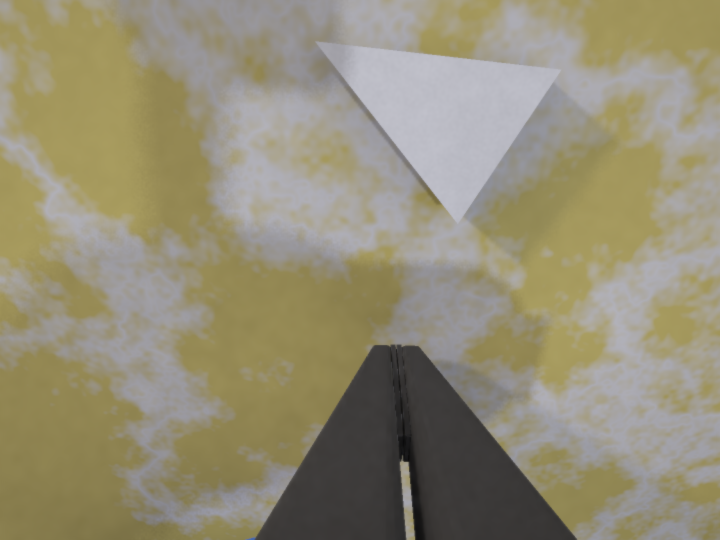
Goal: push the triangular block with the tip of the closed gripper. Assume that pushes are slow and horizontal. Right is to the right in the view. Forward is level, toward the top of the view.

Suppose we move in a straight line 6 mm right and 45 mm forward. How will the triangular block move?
It slides, and turns counterclockwise by about 25° (seen from above).

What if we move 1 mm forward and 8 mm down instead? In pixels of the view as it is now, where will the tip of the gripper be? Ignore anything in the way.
(393, 332)

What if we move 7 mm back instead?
(394, 379)

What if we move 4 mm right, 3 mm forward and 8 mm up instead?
(417, 367)

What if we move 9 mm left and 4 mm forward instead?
(359, 340)

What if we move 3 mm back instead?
(394, 364)
